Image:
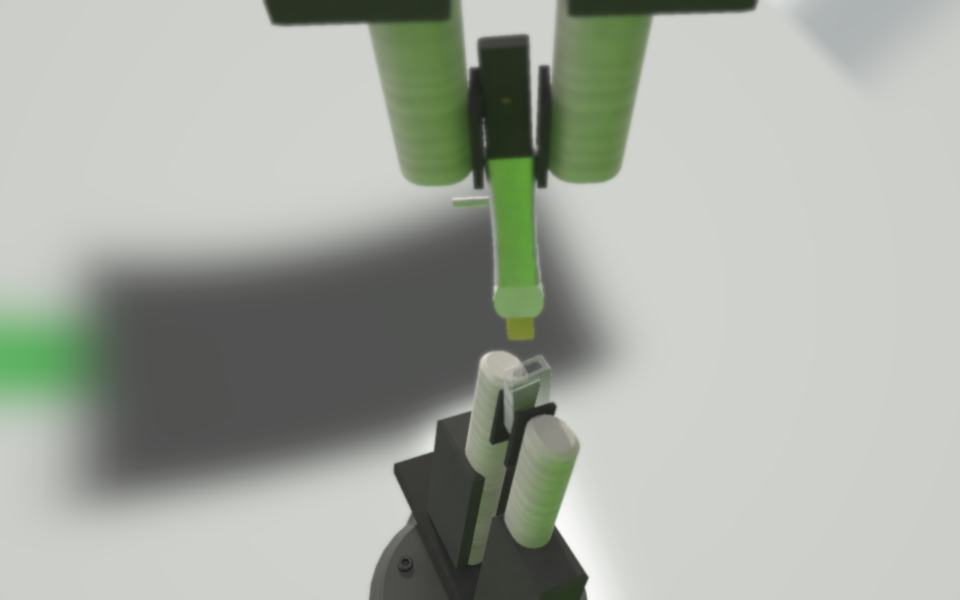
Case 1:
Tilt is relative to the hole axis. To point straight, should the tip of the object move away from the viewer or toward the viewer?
away
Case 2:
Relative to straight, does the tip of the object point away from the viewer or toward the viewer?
toward
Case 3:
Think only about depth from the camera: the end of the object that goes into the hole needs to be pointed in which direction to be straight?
Away from the camera
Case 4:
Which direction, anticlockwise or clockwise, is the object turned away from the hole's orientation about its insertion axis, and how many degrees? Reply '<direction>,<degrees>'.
clockwise,27
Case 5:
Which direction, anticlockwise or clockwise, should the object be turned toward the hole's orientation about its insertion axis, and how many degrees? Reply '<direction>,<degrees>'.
anticlockwise,27
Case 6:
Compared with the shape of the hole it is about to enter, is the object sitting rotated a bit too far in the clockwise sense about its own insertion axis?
Yes
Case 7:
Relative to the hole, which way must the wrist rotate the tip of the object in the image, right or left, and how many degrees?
Left, 3 degrees
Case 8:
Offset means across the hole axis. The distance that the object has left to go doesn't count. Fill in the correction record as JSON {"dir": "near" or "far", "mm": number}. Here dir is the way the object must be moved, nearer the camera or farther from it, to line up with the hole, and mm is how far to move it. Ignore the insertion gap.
{"dir": "near", "mm": 8.1}
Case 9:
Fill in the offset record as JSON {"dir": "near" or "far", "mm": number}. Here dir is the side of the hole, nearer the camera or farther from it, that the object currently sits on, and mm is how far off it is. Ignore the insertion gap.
{"dir": "far", "mm": 8.1}
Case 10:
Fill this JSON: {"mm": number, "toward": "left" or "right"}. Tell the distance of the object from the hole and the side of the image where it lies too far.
{"mm": 1.5, "toward": "left"}
